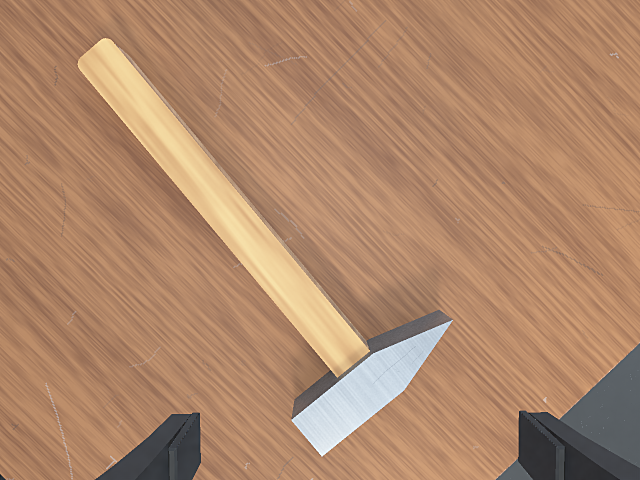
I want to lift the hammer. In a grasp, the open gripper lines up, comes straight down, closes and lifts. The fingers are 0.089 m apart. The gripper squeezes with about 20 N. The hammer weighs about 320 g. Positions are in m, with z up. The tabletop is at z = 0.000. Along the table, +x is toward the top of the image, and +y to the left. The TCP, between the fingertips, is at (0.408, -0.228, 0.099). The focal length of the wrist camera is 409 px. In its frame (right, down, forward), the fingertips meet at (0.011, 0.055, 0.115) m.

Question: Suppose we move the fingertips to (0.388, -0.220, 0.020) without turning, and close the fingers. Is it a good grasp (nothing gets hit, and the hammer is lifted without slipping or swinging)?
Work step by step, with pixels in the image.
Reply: Open fingertips: (233, 391) and (420, 390)
Their height above the table: 0.020 m
Way in: clear.
The fingers overlap it by 0.003 m from their tips.
Width at the pads: 0.050 m
Once gripped, the pads press on it head-on.
Weight: about 320 g
Center of mass: (345, 360), 0.014 m horizontally from the middle of where it's gripped
The pads can hold that.
Answer: Yes

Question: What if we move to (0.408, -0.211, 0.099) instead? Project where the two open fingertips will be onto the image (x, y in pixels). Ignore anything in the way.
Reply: (141, 437) and (457, 435)

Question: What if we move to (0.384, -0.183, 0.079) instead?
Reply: (82, 478) and (350, 477)

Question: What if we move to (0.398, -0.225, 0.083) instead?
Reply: (205, 444) and (483, 443)
